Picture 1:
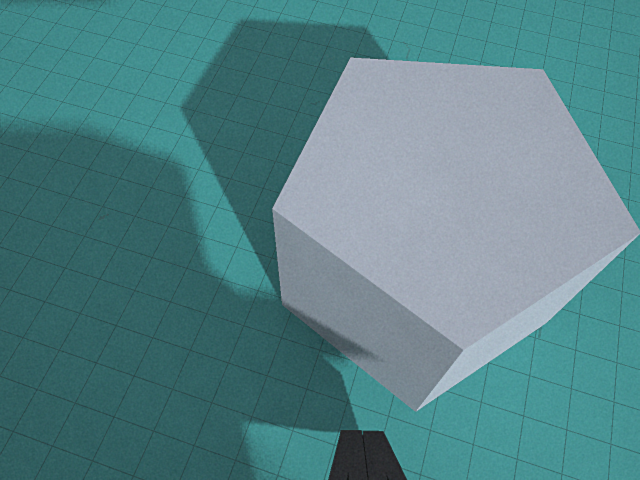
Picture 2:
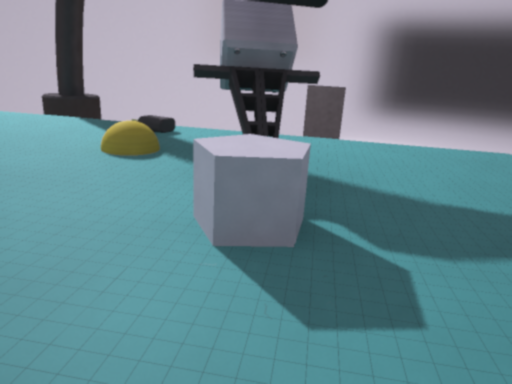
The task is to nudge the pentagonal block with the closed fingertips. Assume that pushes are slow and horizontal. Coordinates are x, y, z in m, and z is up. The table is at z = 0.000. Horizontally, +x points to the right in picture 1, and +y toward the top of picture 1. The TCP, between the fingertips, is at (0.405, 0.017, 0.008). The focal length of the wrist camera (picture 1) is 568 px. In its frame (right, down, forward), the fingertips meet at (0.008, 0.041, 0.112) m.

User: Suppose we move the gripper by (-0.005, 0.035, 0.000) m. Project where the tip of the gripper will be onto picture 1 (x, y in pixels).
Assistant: (333, 283)

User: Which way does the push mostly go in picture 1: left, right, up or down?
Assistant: up

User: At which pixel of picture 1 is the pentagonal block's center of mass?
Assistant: (430, 231)

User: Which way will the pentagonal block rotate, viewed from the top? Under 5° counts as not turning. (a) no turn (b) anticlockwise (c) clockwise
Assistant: c
